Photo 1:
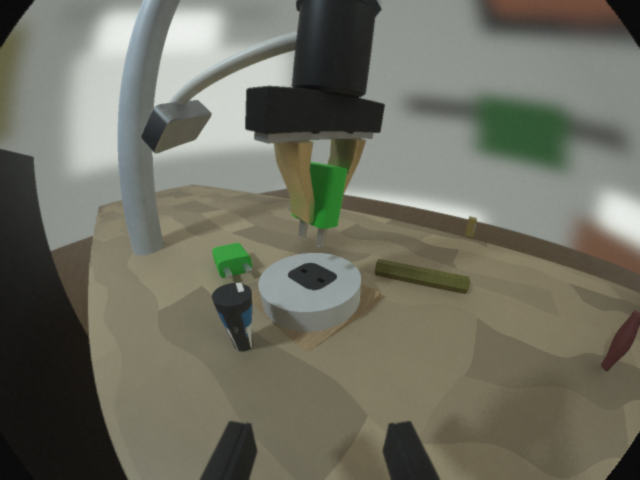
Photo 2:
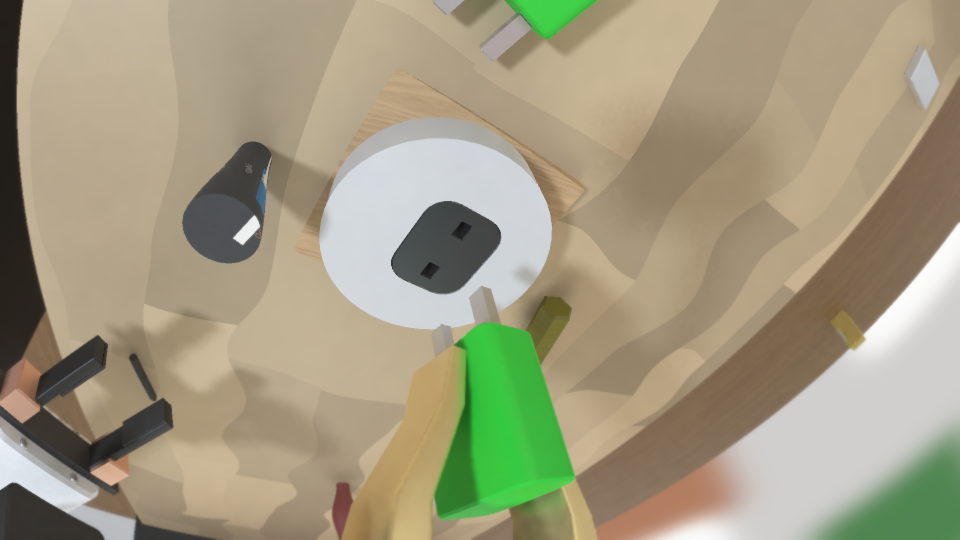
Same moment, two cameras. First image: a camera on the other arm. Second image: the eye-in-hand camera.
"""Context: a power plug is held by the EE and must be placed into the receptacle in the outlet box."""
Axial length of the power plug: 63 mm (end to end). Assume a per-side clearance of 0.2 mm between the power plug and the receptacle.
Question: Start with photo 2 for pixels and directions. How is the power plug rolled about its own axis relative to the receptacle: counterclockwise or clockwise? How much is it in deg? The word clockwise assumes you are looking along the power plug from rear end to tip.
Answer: 0 deg

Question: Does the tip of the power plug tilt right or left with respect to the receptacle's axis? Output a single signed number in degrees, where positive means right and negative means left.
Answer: -5

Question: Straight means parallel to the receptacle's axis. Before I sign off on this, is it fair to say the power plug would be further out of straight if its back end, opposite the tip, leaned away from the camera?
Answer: Yes

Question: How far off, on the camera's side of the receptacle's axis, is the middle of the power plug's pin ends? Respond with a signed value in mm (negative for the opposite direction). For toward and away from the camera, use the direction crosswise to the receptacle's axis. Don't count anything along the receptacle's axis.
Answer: -0.7

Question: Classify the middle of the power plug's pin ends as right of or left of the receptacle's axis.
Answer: right

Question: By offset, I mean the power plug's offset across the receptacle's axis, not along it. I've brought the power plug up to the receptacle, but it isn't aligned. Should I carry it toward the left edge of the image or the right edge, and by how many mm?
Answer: The left edge, 2.3 mm
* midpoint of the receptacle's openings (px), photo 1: [312, 275]
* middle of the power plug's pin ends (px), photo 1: [310, 241]
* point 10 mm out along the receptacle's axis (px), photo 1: [311, 265]
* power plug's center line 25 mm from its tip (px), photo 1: [314, 211]
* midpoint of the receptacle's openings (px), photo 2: [445, 251]
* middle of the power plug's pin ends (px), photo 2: [459, 311]
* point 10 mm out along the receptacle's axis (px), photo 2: [447, 268]
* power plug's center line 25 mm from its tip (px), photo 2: [474, 379]
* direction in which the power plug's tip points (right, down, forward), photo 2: [-0.21, -0.75, 0.63]
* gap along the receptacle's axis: 31.8 mm
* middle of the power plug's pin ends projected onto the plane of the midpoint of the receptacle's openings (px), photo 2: [451, 252]
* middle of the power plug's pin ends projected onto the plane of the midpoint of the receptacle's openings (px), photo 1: [313, 273]

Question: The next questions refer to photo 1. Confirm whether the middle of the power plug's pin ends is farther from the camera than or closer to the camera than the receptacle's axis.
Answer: farther
